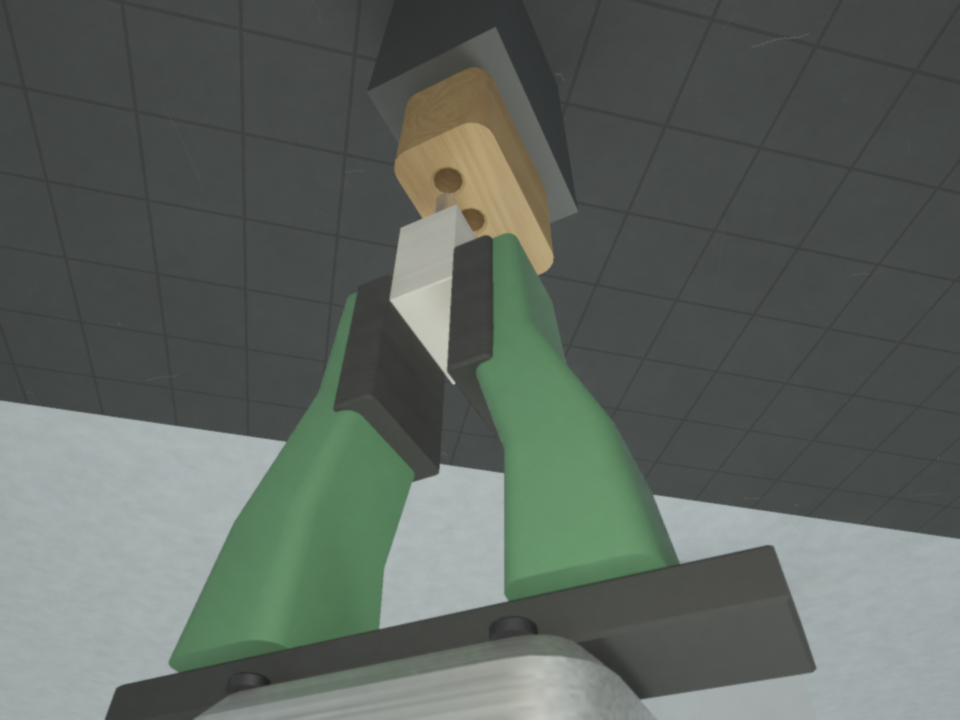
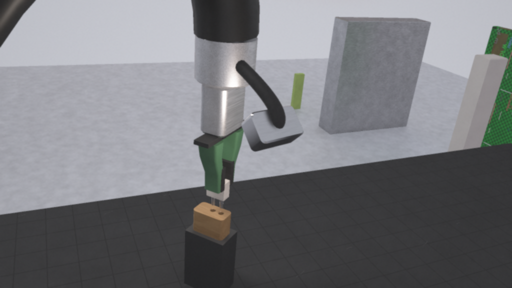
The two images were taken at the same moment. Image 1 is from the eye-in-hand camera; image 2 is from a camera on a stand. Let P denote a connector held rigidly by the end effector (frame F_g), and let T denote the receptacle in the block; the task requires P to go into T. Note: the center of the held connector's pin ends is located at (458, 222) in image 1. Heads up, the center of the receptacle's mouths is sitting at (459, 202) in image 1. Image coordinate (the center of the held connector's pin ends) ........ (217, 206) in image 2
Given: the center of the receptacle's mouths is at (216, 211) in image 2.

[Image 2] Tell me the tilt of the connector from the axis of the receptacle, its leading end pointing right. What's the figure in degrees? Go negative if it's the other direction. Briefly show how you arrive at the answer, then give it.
Leading end at (217, 206)
10 mm back along its center line: (217, 199)
If it were straight, that would be at (217, 199)
The difference has a component of 0.1 px left
At about 0.8 px/mm, that's 0.1 / 0.8 = 0.1 mm
Its rear end leans asin(0.1 / 10) = 1° that way, so its leading end points right
Answer: 1
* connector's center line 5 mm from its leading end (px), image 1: (457, 234)
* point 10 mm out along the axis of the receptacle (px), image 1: (458, 226)
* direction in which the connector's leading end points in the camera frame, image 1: [0.01, -0.70, 0.71]
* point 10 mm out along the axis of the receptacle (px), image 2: (217, 204)
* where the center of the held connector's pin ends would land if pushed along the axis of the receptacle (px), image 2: (216, 211)
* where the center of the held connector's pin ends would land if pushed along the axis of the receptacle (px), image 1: (459, 203)
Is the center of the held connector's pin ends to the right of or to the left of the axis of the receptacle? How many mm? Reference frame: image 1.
0.0 mm
